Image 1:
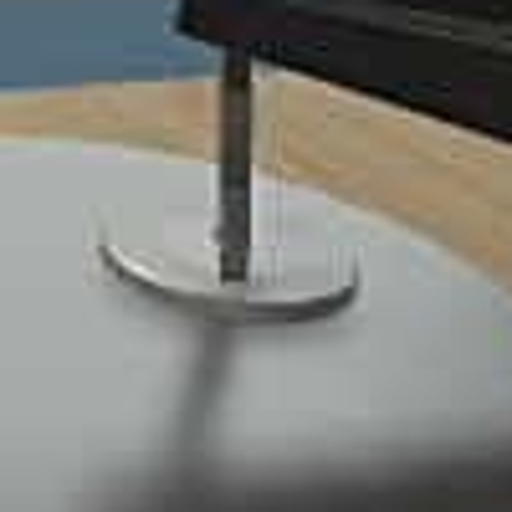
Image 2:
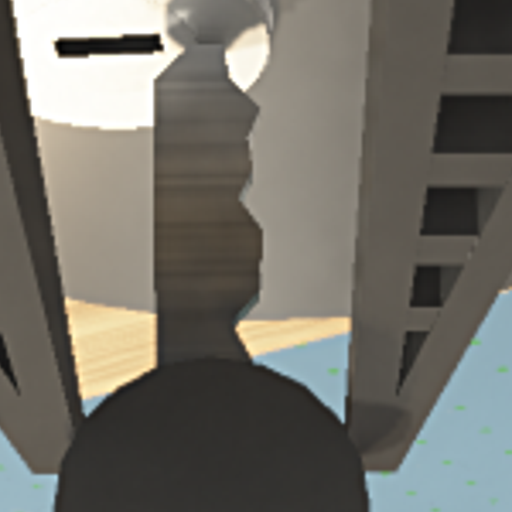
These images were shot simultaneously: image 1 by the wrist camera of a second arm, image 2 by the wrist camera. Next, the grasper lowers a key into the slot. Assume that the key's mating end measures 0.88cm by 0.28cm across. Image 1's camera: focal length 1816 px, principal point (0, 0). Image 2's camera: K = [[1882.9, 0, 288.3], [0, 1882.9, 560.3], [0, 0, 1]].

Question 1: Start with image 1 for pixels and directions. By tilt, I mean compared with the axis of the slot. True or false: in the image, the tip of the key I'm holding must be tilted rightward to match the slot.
False
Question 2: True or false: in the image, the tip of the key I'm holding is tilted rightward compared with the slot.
True
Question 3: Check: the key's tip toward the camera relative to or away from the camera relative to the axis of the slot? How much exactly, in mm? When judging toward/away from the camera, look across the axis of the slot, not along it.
8.1 mm toward
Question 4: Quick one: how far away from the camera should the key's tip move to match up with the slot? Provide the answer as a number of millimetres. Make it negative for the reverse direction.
8.1
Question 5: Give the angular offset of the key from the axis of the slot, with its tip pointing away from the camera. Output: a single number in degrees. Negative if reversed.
1
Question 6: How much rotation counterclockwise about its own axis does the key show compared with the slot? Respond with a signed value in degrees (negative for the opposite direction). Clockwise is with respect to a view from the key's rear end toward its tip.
-5
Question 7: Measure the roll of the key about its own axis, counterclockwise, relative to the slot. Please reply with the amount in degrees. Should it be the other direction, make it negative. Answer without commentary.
-5
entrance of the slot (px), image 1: (231, 246)
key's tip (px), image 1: (233, 274)
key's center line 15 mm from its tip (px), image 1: (234, 135)
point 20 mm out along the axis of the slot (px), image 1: (259, 67)
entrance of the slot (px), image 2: (108, 45)
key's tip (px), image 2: (207, 50)
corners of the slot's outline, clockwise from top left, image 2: (50, 38), (159, 32), (165, 52), (57, 58)
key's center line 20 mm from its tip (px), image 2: (209, 284)
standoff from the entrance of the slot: 0.4 mm
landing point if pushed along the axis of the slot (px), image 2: (207, 47)
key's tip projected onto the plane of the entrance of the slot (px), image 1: (233, 278)
